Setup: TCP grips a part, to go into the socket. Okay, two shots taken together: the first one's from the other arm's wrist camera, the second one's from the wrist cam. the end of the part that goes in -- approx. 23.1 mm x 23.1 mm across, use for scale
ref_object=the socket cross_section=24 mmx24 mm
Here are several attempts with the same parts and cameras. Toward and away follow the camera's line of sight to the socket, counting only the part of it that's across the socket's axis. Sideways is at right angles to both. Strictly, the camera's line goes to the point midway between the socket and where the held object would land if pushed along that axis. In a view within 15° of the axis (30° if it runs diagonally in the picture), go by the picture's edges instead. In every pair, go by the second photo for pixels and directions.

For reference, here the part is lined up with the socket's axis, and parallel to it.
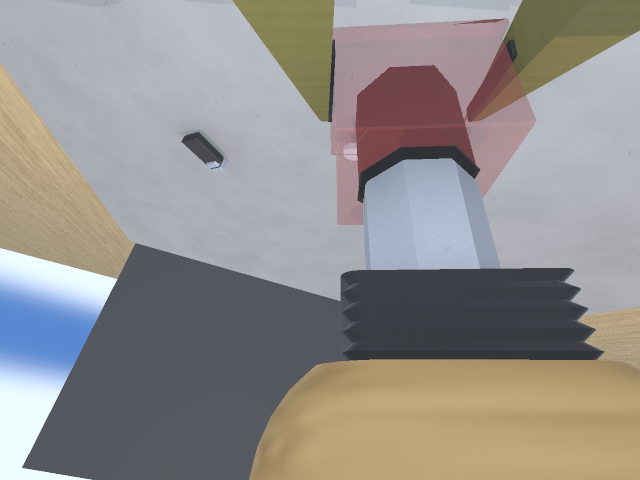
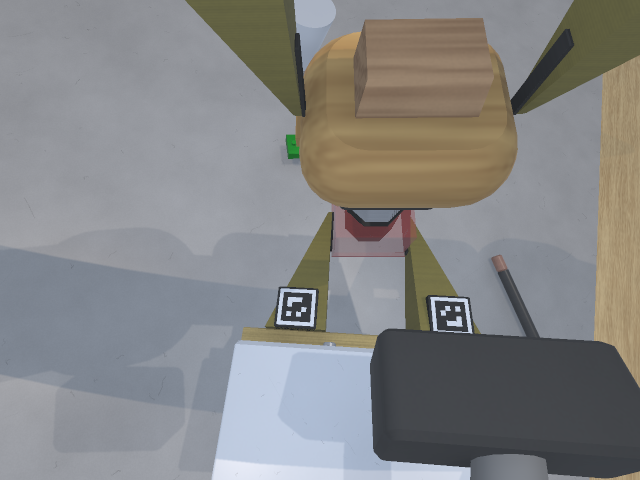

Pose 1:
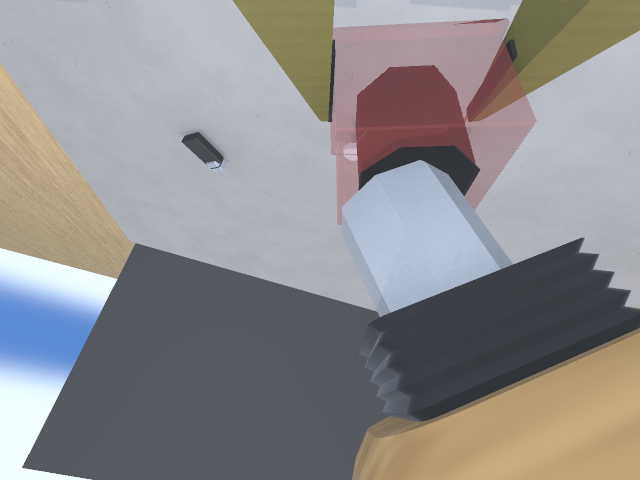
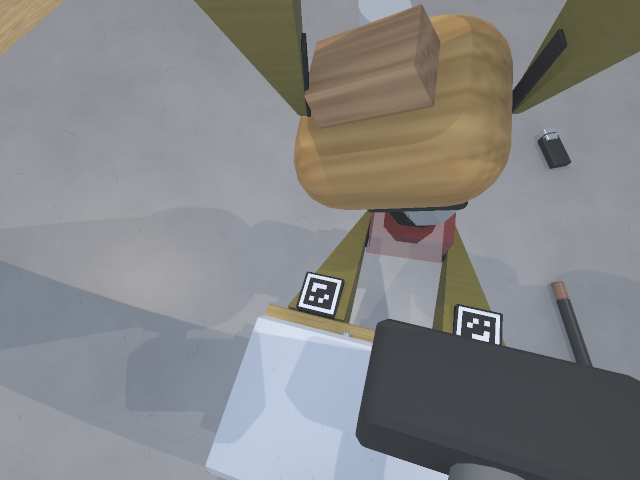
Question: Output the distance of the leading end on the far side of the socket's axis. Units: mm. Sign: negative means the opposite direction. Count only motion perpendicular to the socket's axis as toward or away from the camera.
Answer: -0.8

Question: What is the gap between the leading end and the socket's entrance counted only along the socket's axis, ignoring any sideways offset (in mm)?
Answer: 5.4

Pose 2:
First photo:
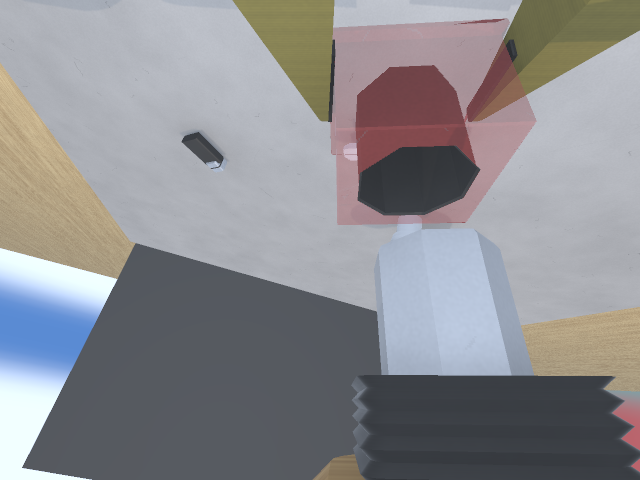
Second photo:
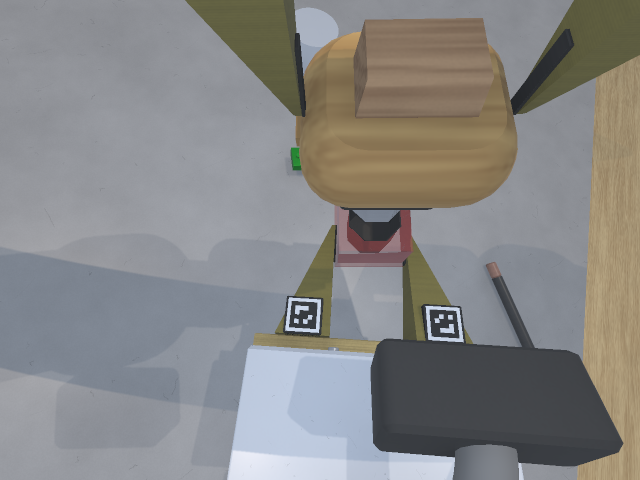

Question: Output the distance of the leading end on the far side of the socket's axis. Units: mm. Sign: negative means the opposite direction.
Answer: 1.4

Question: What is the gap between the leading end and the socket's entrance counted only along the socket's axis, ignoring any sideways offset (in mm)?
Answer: 15.8

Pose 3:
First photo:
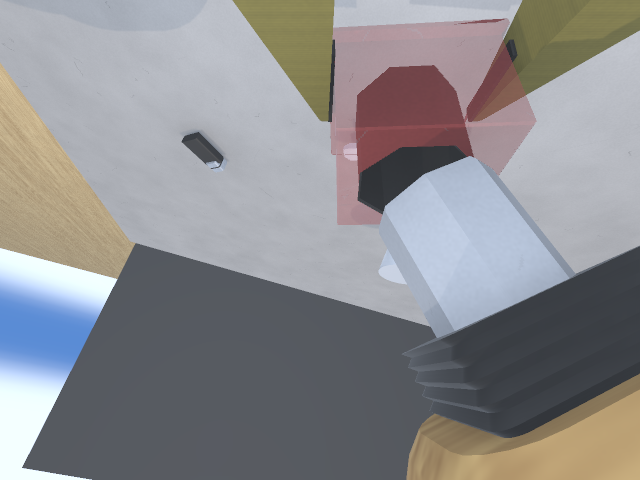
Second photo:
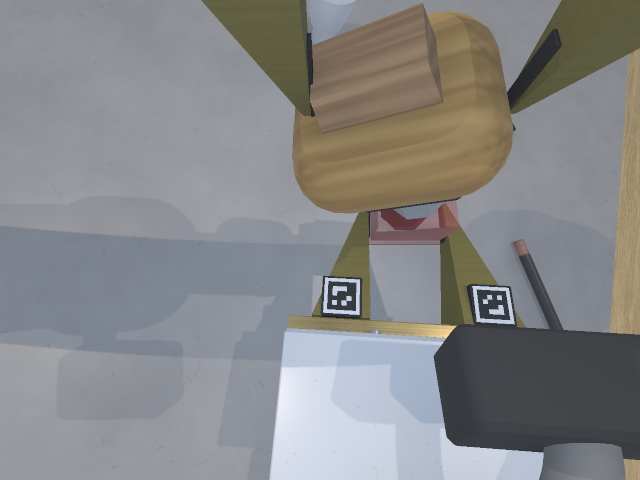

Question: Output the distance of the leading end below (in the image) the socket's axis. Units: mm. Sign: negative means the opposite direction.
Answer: 4.3

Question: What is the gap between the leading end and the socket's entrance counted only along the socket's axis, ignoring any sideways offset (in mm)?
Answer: 6.2

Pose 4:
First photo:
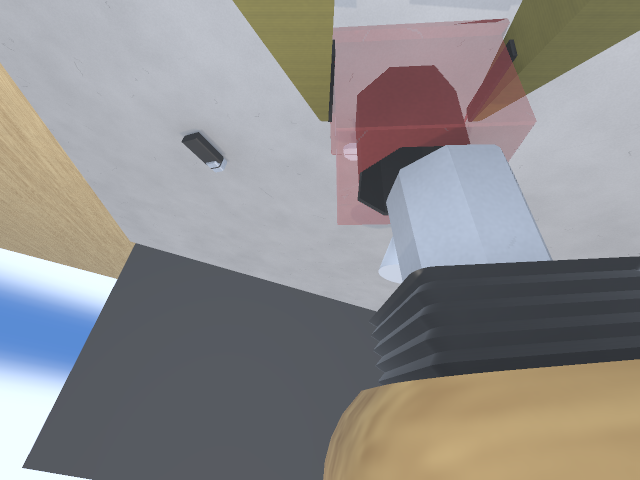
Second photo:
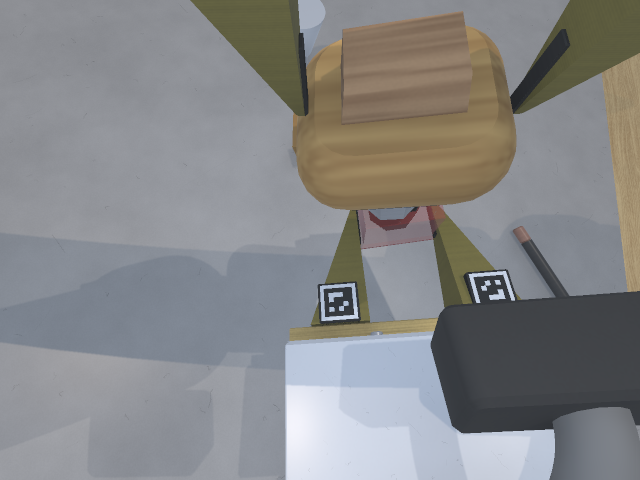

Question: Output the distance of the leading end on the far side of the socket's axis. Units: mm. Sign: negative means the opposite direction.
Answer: -6.4

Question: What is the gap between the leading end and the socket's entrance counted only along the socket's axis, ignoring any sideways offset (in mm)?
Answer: 2.8

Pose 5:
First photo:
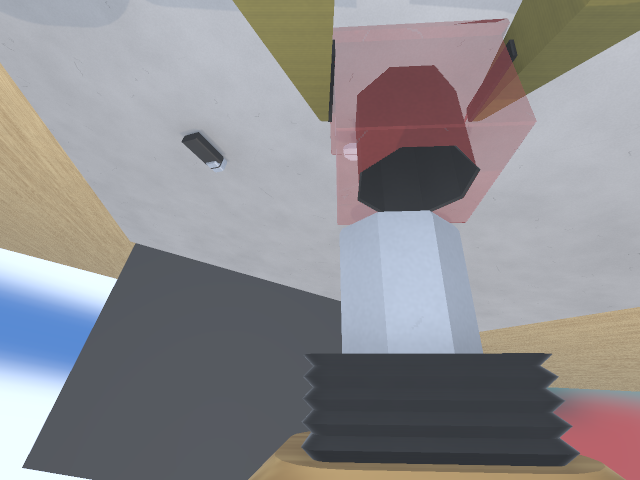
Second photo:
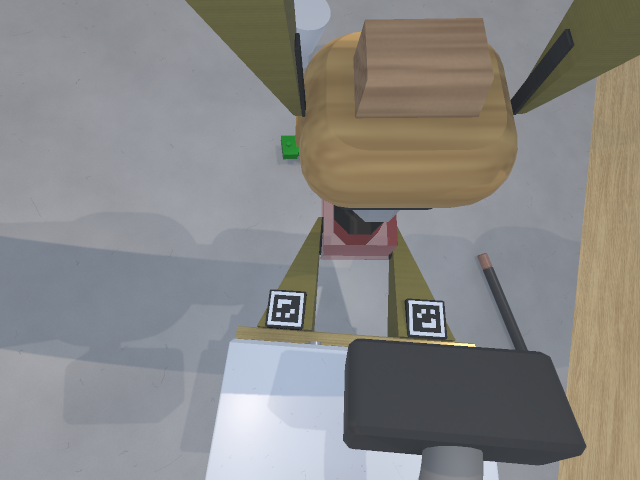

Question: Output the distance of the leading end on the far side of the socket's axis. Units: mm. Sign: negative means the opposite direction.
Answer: 2.4

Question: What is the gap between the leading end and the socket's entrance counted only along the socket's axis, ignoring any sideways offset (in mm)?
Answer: 12.5
